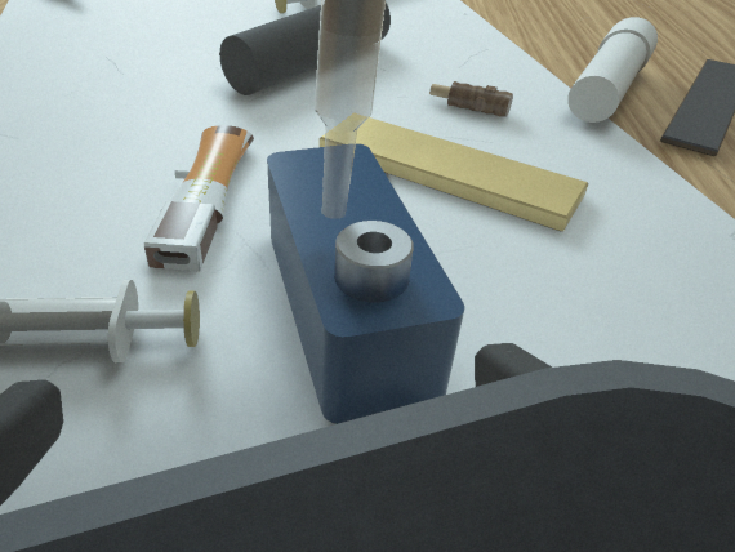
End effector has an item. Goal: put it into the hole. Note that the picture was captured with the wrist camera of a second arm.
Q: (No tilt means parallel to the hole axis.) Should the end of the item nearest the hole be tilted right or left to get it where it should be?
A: right
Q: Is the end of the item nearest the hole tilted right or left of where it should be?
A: left
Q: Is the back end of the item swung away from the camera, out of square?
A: Yes
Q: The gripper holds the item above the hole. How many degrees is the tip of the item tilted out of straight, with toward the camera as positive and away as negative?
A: +6°
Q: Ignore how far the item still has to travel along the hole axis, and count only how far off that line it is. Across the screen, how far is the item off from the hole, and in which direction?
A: 8 mm to the left
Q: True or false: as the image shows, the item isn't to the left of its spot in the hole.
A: False
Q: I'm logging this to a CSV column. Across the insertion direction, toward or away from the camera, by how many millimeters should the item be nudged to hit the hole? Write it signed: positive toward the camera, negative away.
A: 8
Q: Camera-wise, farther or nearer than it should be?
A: Farther
